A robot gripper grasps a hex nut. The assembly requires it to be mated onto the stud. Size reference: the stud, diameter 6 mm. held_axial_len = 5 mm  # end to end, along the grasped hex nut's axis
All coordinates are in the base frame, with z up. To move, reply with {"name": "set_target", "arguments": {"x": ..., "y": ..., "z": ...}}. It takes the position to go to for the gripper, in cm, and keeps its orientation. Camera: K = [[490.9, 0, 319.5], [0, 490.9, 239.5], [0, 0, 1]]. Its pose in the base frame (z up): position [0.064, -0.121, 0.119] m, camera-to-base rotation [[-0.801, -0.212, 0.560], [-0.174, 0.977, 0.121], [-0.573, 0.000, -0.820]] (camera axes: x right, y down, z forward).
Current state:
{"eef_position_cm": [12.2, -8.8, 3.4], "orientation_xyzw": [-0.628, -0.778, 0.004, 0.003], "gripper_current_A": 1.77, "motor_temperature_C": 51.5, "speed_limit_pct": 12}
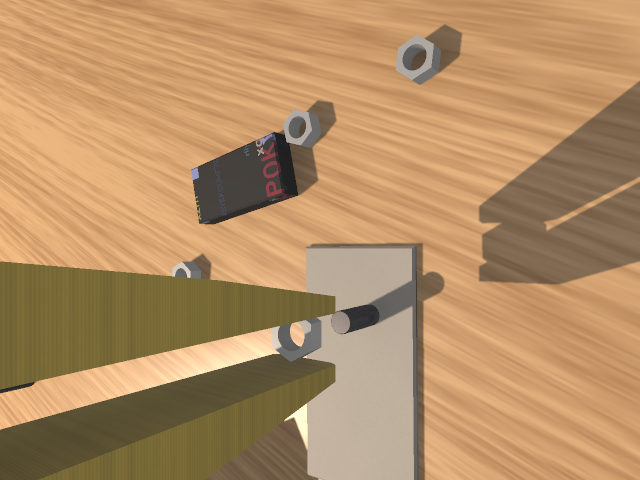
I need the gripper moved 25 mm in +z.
{"name": "set_target", "arguments": {"x": 12.2, "y": -8.8, "z": 5.9}}
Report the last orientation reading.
[-0.628, -0.778, 0.004, 0.003]
